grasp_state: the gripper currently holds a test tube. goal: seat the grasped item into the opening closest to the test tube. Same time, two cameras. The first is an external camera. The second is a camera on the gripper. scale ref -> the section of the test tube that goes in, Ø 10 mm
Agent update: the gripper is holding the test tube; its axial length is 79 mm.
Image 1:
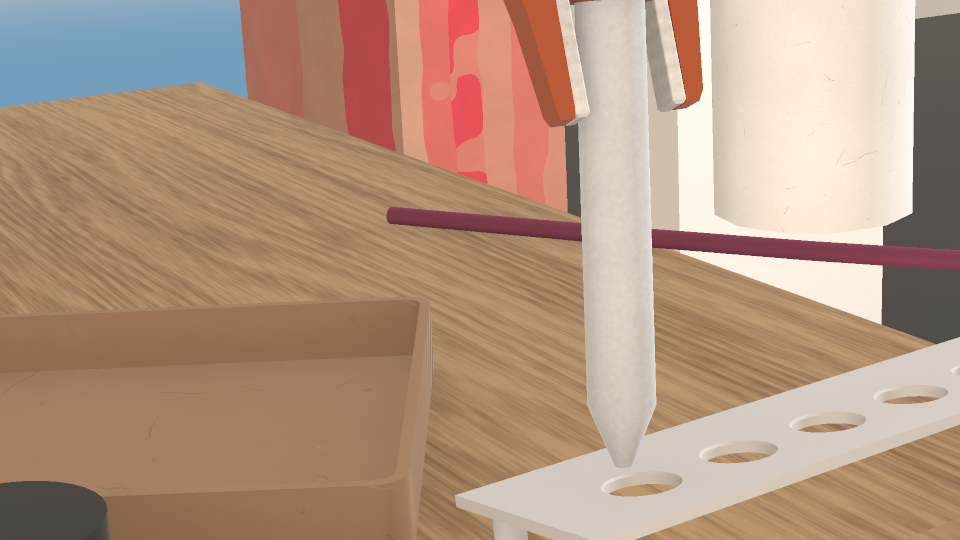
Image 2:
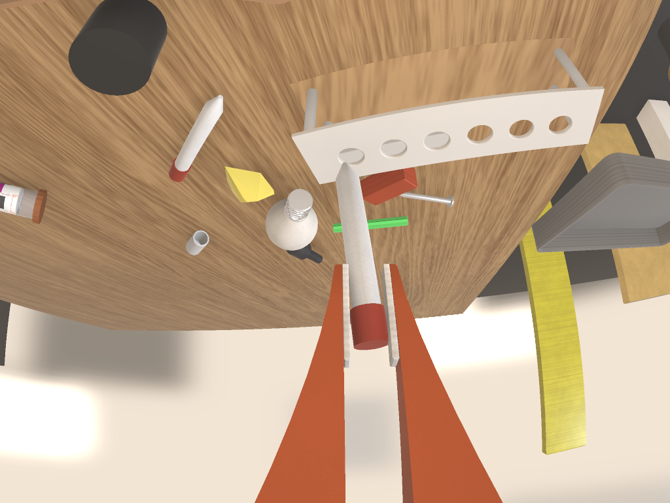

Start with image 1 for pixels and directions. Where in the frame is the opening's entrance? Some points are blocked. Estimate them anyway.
(641, 483)
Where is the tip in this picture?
(623, 466)
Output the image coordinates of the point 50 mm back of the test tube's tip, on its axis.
(613, 121)
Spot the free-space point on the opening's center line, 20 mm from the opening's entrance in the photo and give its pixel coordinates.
(626, 351)
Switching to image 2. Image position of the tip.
(345, 164)
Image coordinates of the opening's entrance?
(351, 157)
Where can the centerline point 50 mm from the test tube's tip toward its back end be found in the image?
(360, 265)
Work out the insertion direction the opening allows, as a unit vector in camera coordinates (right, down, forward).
[0.00, -0.89, 0.45]
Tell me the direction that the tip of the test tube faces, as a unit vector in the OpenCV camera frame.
[-0.10, -0.86, 0.49]
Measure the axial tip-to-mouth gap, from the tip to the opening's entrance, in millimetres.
3.4 mm
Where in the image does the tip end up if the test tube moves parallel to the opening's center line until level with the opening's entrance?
(344, 158)
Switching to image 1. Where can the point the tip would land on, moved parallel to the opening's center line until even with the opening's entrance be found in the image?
(626, 488)
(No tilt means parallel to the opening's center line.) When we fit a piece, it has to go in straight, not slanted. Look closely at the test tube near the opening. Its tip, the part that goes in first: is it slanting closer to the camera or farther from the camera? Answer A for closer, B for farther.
A
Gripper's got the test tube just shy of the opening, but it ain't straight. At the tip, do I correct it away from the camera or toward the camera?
Away
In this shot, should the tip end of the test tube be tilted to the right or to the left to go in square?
It should be tilted to the right.
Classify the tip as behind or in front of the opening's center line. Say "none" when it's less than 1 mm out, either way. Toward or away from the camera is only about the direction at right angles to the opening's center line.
In front
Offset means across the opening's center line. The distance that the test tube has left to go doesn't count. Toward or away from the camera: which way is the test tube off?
Toward the camera
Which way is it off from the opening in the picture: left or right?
Left
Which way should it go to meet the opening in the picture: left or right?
Right
